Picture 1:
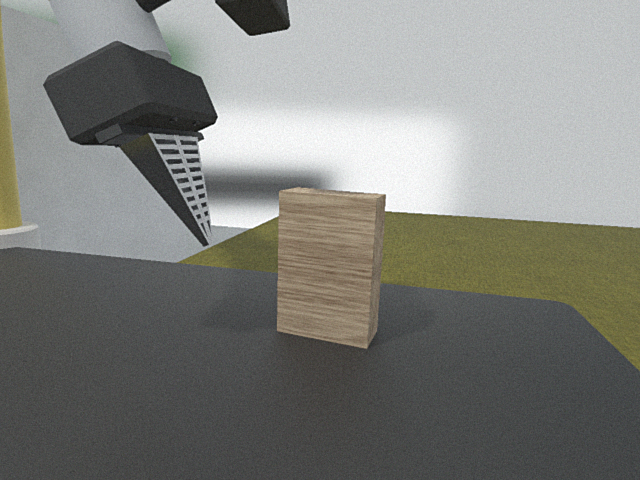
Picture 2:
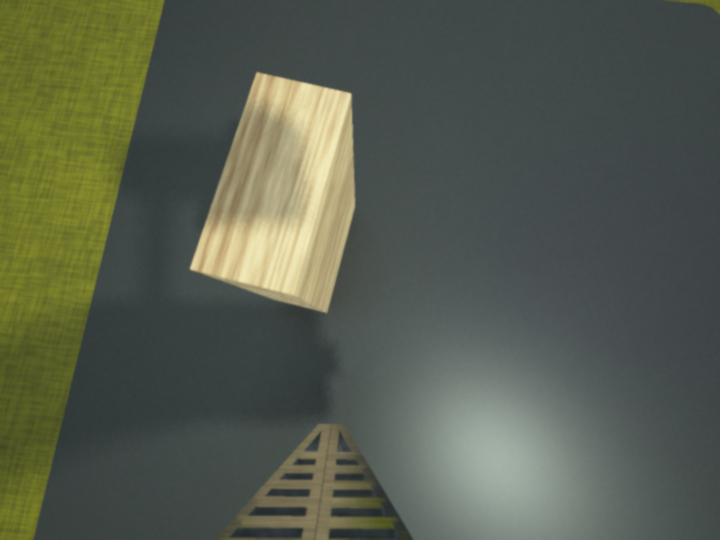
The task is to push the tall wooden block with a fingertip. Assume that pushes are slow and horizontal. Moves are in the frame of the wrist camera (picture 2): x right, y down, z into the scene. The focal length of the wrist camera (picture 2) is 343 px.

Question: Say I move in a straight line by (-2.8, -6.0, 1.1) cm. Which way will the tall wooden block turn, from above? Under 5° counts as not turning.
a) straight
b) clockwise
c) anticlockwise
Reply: b

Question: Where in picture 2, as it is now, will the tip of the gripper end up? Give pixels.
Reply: (264, 267)

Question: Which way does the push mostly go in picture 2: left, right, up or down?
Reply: up

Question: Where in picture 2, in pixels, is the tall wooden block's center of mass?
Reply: (301, 226)
